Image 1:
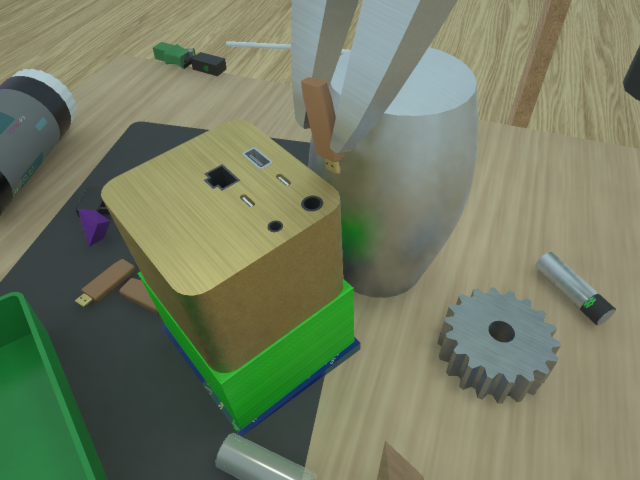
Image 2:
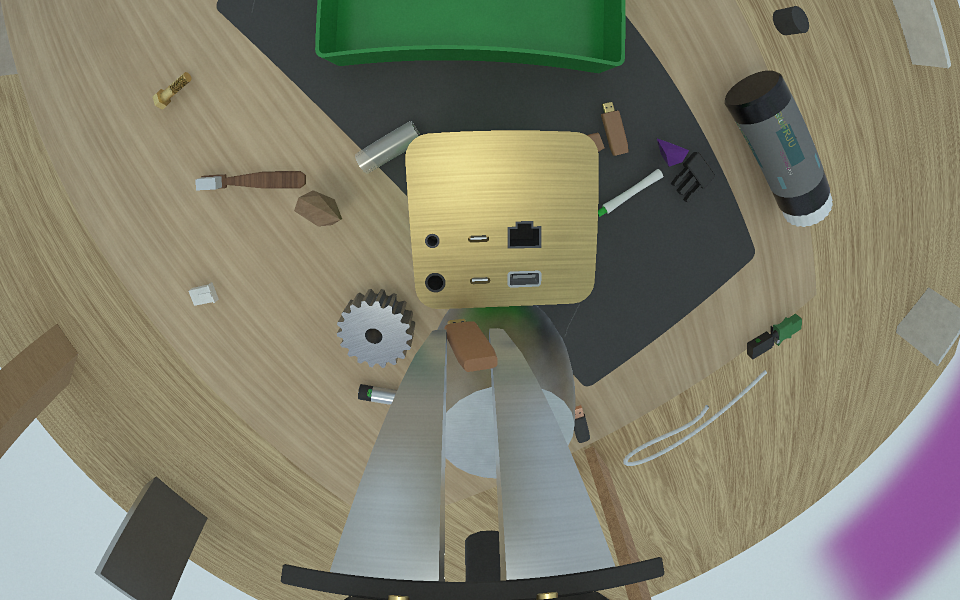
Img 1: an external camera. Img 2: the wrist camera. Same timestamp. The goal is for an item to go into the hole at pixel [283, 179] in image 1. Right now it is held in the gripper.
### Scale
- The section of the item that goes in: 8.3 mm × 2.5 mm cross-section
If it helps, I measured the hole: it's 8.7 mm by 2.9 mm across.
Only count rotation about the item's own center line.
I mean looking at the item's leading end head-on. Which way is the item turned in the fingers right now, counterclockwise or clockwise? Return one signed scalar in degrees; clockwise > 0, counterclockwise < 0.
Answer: 0

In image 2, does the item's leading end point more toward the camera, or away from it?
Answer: Away

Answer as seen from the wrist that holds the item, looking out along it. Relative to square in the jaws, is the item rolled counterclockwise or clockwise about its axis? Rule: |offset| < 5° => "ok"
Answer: ok

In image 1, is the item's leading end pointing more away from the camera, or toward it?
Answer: Away
